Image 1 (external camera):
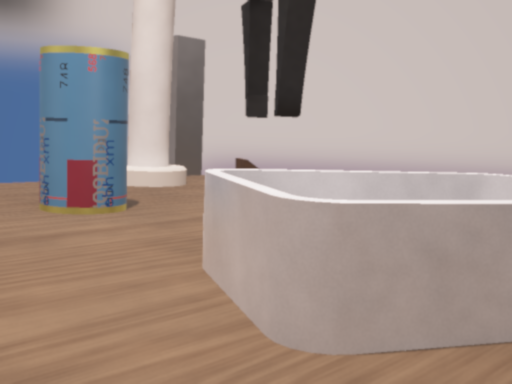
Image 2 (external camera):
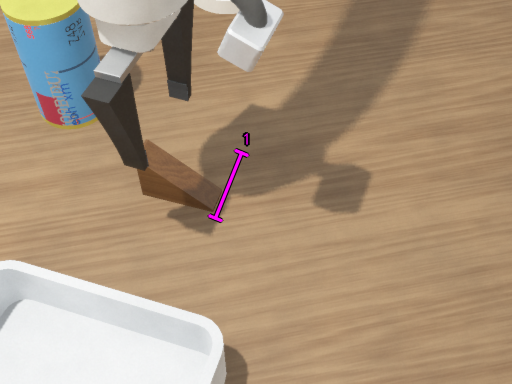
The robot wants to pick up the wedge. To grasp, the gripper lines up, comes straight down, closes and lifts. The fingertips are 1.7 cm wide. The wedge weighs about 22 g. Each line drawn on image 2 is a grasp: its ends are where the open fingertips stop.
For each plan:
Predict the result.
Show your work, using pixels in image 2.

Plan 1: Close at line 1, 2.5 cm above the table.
Open fingertips: (215, 218) and (241, 152)
Way in: clear.
Between the pads: nothing. They close 3.4 cm to the side of it.
Answer: The fingers miss it, and close on air.
